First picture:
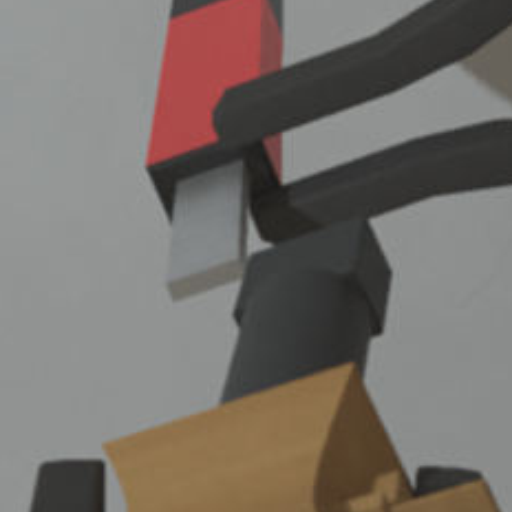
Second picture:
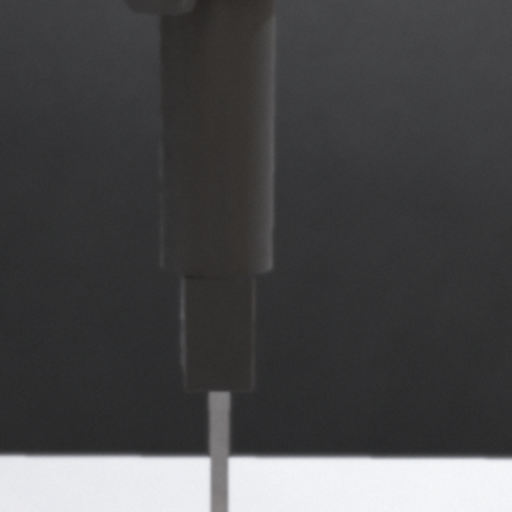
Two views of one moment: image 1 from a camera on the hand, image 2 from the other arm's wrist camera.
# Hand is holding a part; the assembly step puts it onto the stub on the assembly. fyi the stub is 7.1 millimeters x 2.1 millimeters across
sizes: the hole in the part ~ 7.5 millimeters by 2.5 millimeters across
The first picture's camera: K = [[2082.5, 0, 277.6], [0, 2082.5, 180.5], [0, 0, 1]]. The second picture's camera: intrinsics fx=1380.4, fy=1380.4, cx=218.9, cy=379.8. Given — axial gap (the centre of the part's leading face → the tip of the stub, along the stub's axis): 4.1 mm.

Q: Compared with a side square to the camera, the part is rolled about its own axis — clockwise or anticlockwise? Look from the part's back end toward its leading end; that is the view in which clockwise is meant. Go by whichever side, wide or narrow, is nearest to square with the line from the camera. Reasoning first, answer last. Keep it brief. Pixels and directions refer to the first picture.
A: Across its leading end, its midline runs from (261, 283) to (380, 243)
Square to the camera, that would run from (257, 249) to (384, 277)
So it's rolled about 34° anticlockwise
Answer: anticlockwise
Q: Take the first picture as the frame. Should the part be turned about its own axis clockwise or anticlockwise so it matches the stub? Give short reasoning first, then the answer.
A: Across its leading end, its midline runs from (261, 283) to (380, 243)
Matched to the stub, that would run from (260, 280) to (381, 246)
So it's rolled about 3° anticlockwise
Answer: clockwise
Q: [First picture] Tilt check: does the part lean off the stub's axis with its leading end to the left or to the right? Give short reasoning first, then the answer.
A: Leading end at (320, 263)
30 mm back along its center line: (281, 445)
If it were straight, that would be at (327, 432)
The difference has a component of 45.4 px to the left
At about 13.22 px/mm, that's 45.4 / 13.22 = 3.4 mm
Its back end leans asin(3.4 / 30) = 7° that way, so its leading end points to the right
Answer: right
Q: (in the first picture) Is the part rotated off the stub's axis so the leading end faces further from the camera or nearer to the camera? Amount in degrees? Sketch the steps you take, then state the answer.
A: Leading end at (320, 263)
30 mm back along its center line: (281, 445)
If it were straight, that would be at (327, 432)
The difference has a component of 15.3 px further from the camera
At about 11.55 px/mm, that's 15.3 / 11.55 = 1.3 mm
Its back end leans asin(1.3 / 30) = 2° that way, so its leading end points nearer to the camera
Answer: nearer, 2°
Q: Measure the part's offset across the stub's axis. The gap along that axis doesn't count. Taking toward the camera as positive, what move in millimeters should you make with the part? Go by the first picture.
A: -3.9 mm
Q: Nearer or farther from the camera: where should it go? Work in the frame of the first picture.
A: farther
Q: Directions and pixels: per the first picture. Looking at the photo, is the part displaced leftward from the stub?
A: No
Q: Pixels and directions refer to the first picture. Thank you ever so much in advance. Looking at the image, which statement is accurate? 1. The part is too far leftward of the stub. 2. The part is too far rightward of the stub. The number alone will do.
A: 2
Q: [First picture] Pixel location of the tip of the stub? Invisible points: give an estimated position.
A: (205, 280)
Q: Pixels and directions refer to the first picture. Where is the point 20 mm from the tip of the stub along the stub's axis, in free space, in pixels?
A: (196, 385)
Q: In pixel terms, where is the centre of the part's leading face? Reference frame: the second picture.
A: (216, 376)
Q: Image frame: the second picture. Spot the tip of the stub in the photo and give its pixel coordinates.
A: (219, 372)
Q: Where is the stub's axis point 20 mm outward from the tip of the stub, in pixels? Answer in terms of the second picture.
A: (219, 187)
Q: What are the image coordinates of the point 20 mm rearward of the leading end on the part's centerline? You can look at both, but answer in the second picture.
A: (216, 170)
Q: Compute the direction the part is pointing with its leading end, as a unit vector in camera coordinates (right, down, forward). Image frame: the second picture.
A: [0.00, 0.96, 0.27]
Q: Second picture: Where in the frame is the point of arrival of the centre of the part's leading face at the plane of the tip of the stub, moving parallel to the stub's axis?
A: (216, 414)
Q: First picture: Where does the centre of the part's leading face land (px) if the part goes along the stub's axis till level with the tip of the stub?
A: (320, 244)
